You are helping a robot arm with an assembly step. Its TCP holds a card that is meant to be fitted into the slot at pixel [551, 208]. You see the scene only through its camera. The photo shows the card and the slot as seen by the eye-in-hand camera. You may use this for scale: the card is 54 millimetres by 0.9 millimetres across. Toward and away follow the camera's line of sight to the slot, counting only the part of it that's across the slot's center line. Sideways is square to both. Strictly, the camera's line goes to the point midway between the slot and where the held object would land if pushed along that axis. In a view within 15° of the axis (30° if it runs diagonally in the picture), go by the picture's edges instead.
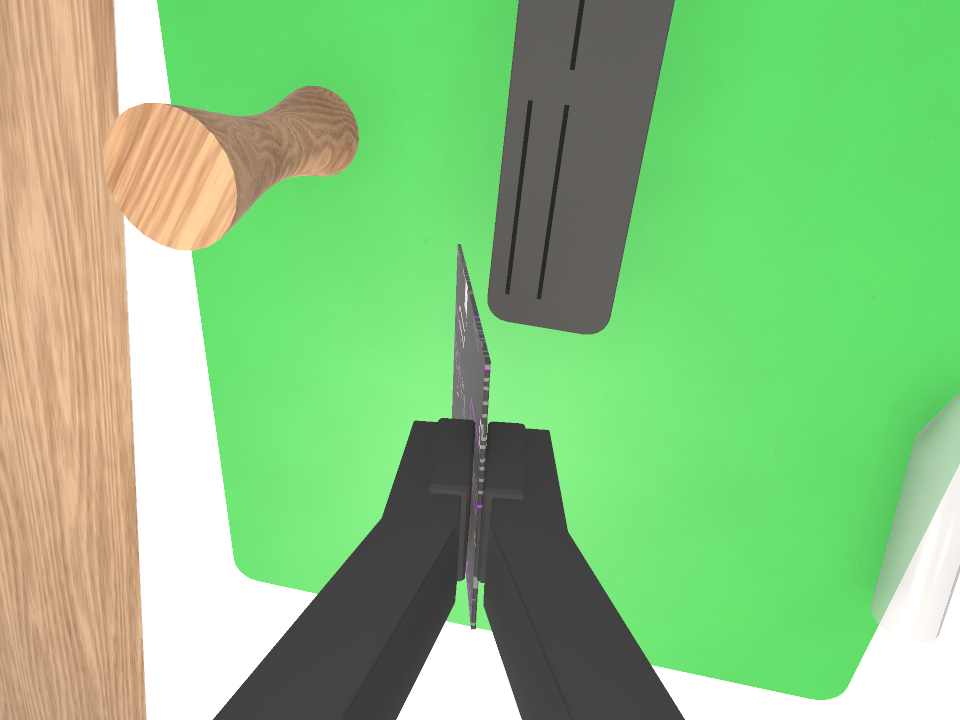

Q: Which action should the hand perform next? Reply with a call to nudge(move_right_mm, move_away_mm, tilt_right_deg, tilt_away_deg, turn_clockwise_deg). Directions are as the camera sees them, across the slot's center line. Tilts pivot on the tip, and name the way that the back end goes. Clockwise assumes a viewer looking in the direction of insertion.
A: nudge(8.1, -42.6, -13, 11, 3)
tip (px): (456, 335)
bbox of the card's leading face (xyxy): [451, 248, 460, 414]
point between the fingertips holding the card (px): (478, 468)
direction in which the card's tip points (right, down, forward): [-0.08, -0.38, 0.92]
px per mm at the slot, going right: 3.6
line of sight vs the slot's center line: 14 degrees
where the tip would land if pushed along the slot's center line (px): (465, 319)
